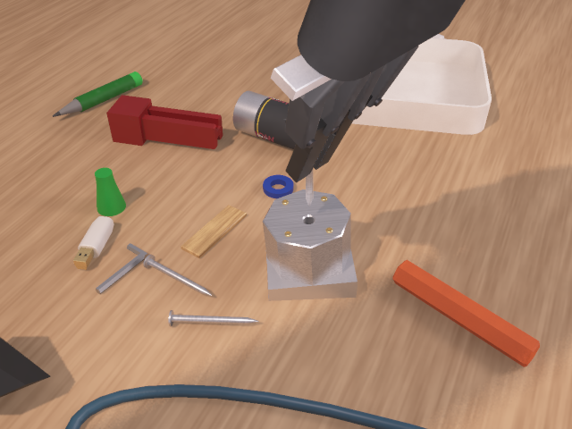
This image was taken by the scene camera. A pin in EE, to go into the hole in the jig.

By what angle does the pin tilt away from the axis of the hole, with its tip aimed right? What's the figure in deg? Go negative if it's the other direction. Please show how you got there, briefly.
Tip at (309, 206)
20 mm back along its center line: (309, 179)
If it were straight, that would be at (307, 178)
The difference has a component of 1.4 px right
At about 1.83 px/mm, that's 1.4 / 1.83 = 0.8 mm
Its back end leans asin(0.8 / 20) = 2° that way, so its tip points left
=> -2
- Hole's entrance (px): (308, 219)
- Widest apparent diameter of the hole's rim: 11 px
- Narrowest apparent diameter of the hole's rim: 8 px
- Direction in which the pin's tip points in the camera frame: [0.02, 0.72, 0.70]
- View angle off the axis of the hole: 48 deg
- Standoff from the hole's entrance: 9.3 mm
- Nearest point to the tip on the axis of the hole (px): (308, 207)
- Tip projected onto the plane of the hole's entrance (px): (310, 218)
